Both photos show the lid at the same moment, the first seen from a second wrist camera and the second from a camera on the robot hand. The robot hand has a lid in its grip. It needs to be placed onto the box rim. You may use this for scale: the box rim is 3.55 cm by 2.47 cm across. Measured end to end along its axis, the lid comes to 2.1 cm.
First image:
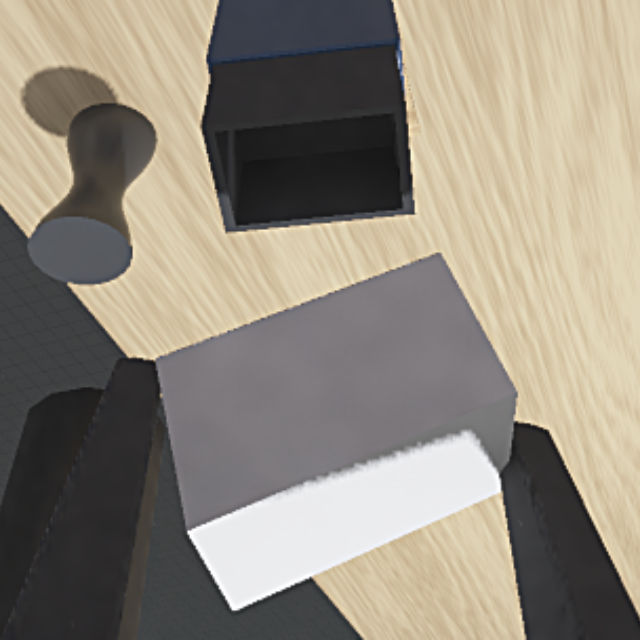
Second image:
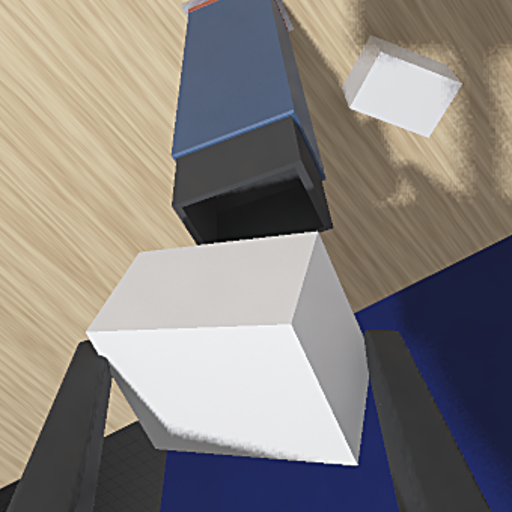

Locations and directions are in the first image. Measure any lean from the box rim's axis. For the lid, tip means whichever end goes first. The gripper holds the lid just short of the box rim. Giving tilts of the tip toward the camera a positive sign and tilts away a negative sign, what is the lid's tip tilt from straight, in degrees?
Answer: +9°

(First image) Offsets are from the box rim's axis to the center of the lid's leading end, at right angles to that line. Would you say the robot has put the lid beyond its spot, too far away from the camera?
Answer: Yes

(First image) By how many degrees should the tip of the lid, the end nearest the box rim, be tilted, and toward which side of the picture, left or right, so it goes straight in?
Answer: 18° to the right

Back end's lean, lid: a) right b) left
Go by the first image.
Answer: a

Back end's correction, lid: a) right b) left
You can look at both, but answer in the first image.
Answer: b

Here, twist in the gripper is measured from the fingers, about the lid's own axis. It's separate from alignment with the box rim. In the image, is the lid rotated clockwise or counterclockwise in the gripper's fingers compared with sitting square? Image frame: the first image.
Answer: counterclockwise

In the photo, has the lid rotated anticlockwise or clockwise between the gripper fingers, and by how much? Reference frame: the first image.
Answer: It has rotated 22° anticlockwise between the fingers.

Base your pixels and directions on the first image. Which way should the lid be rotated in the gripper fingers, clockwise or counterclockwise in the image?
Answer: Clockwise
